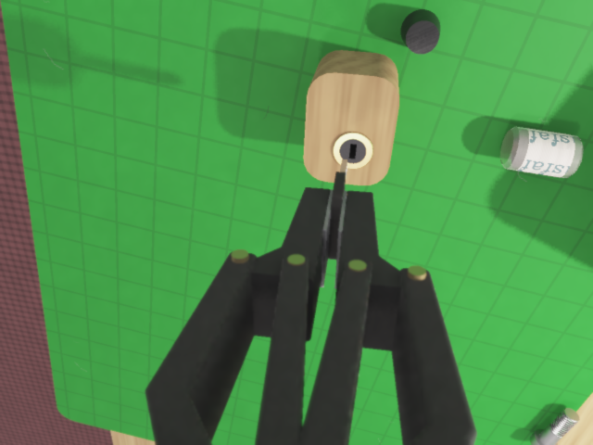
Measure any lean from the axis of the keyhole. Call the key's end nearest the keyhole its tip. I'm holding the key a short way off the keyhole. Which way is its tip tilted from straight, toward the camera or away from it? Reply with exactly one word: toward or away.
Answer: away
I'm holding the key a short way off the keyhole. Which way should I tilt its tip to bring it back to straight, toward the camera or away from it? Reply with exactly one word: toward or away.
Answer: toward
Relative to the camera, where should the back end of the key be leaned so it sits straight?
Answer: Away from the camera
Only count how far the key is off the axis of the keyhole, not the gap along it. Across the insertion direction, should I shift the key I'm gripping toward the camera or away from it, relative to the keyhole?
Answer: I should shift it away from the camera.
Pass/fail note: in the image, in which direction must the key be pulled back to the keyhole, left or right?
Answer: Right
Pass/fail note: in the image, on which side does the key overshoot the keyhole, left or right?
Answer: Left
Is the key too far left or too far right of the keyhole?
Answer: left
